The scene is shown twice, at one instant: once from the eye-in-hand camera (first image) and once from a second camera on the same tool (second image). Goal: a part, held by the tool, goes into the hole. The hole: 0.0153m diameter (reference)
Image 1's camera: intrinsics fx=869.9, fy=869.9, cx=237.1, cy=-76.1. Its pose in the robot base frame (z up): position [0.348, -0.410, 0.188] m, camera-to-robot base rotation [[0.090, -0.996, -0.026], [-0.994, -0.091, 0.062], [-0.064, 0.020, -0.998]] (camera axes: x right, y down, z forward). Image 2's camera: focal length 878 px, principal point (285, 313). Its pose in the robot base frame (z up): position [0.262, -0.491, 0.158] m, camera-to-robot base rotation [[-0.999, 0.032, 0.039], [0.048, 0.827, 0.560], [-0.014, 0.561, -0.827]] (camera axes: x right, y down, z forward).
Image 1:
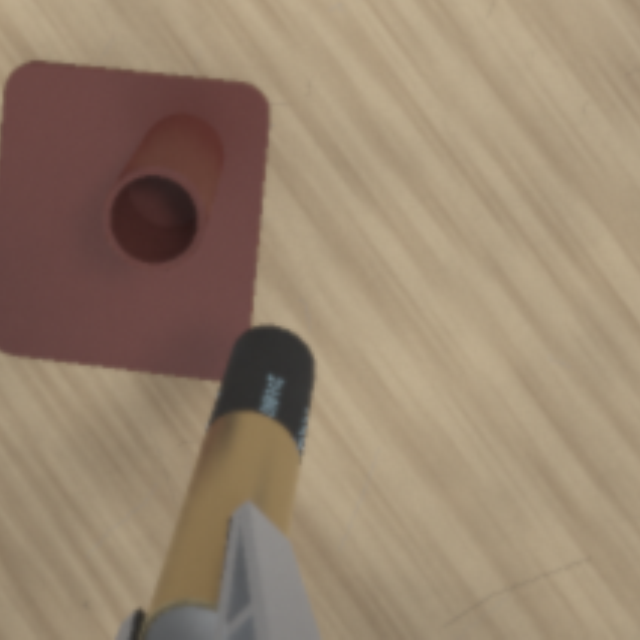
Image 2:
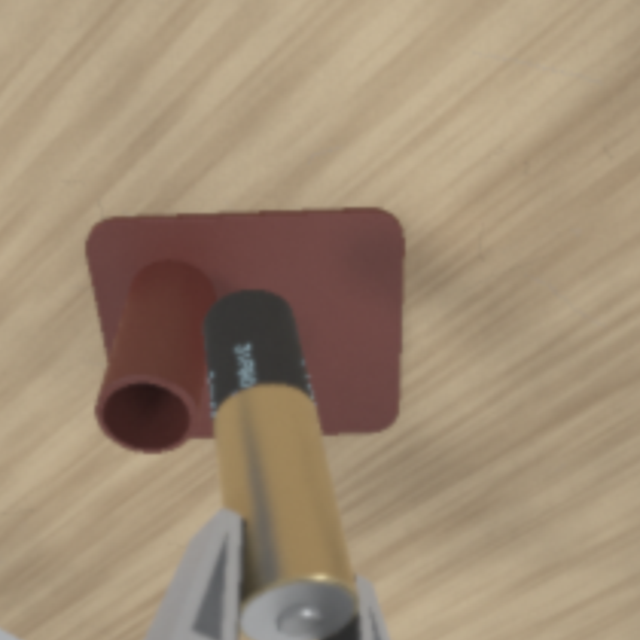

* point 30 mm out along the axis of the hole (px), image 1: (118, 298)
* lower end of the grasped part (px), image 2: (248, 323)
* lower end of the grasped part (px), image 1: (273, 363)
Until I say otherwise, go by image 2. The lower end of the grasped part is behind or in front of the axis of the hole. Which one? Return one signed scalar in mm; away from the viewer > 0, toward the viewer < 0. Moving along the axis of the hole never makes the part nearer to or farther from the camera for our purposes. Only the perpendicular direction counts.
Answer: -26.3
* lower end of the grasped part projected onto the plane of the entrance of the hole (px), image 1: (273, 348)
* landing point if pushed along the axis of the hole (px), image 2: (250, 306)
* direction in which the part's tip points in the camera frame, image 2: [-0.14, -0.65, 0.75]
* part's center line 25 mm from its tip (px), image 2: (269, 446)
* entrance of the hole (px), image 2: (146, 417)
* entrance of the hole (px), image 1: (153, 219)
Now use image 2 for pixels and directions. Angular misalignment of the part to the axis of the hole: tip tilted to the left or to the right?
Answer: left
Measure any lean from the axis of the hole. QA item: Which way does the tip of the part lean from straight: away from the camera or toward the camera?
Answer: The tip leans 5° toward the camera.
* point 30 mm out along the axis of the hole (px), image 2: (116, 552)
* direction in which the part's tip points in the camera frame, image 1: [0.20, -0.16, 0.97]
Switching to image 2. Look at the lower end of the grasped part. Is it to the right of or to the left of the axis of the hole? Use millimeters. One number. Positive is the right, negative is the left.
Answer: 14.0
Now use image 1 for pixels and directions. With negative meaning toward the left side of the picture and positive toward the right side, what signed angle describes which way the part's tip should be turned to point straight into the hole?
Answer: -6°
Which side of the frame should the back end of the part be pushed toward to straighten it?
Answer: Right
